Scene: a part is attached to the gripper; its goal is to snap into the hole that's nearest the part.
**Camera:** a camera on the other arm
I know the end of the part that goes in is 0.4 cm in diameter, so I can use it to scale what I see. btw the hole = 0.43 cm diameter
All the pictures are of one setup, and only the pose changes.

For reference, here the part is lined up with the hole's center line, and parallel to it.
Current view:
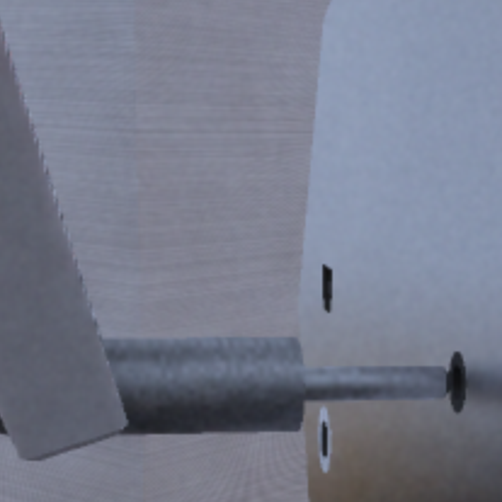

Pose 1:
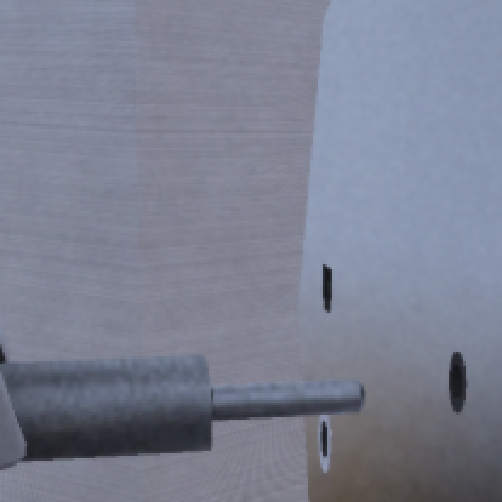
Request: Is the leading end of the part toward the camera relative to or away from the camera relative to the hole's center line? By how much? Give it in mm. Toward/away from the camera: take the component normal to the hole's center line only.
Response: Toward, 1 mm

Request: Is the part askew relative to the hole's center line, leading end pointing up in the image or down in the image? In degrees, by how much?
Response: Up, 2 degrees
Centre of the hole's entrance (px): [457, 382]
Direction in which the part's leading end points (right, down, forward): [0.97, -0.07, 0.25]

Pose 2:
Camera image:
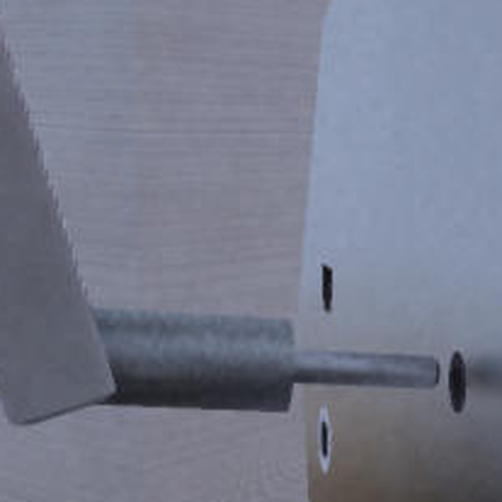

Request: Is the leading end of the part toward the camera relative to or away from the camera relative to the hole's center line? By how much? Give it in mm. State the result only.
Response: Away, 1 mm

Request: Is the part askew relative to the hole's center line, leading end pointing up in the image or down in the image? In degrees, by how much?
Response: Down, 3 degrees
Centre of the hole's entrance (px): [457, 382]
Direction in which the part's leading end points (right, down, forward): [0.97, 0.02, 0.24]

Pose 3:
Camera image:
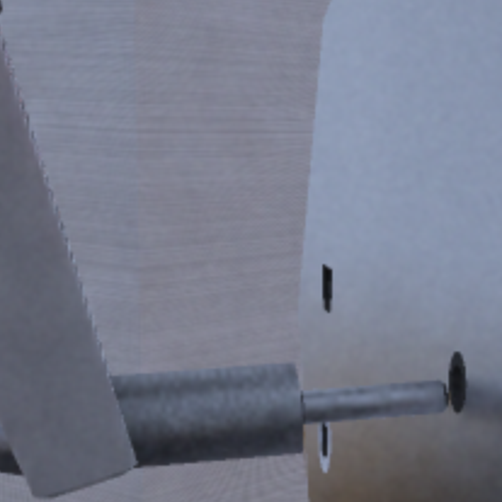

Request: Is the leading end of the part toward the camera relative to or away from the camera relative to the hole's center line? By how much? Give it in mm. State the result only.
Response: Away, 2 mm

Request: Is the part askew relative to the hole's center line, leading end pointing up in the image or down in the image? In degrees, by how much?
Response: Up, 4 degrees
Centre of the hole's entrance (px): [457, 382]
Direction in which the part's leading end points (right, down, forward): [0.98, -0.09, 0.17]

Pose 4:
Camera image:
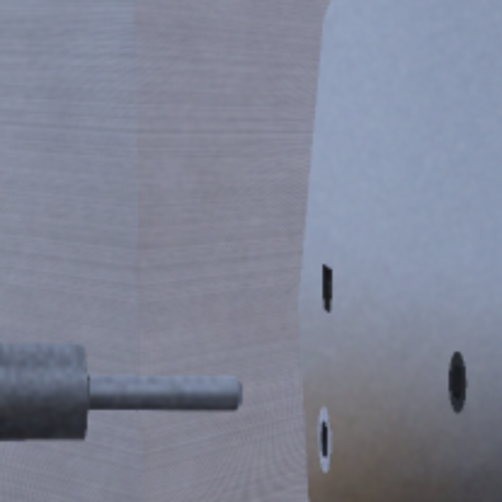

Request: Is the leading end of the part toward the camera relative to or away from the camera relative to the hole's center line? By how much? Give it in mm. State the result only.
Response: Away, 3 mm

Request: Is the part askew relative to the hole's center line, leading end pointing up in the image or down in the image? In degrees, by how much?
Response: Down, 1 degree
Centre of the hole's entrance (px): [457, 382]
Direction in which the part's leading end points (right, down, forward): [0.94, -0.02, 0.33]

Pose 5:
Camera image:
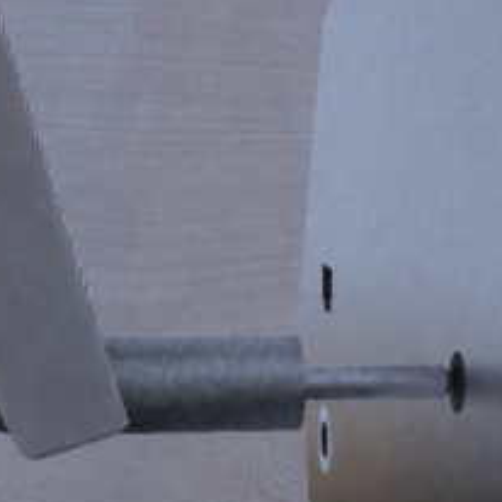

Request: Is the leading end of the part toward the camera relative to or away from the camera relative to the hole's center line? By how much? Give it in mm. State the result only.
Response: 0 mm

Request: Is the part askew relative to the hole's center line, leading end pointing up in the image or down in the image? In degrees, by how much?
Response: 0 degrees
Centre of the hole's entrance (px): [457, 382]
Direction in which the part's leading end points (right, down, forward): [0.97, -0.03, 0.25]

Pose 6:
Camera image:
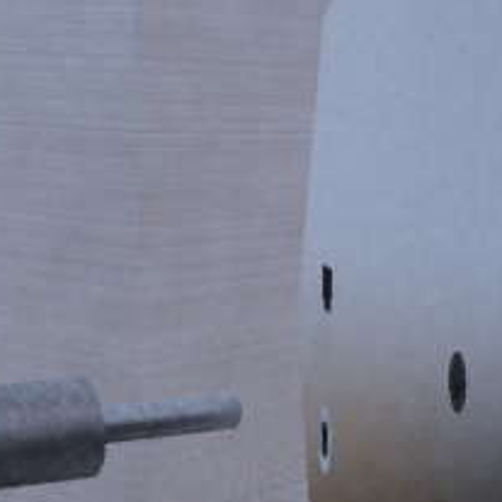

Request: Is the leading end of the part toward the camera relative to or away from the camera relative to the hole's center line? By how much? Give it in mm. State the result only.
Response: Toward, 1 mm

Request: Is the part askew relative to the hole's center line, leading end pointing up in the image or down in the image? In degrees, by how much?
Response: Up, 4 degrees
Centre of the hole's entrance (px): [457, 382]
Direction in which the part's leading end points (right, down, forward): [0.82, -0.14, 0.55]

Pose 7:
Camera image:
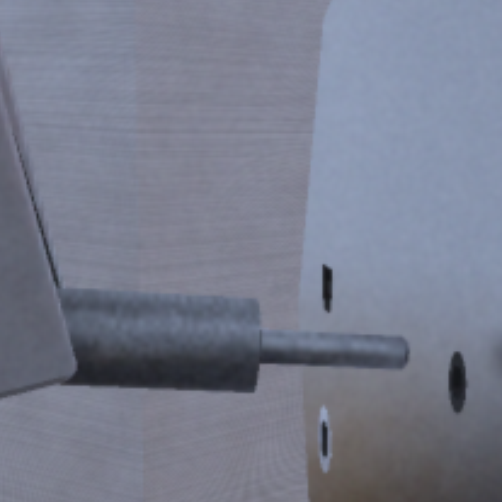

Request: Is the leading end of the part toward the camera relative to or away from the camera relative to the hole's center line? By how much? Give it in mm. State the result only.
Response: Away, 1 mm

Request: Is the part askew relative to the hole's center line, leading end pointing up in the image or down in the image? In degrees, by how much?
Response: Down, 3 degrees
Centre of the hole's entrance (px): [457, 382]
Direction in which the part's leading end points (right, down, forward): [0.97, 0.02, 0.24]
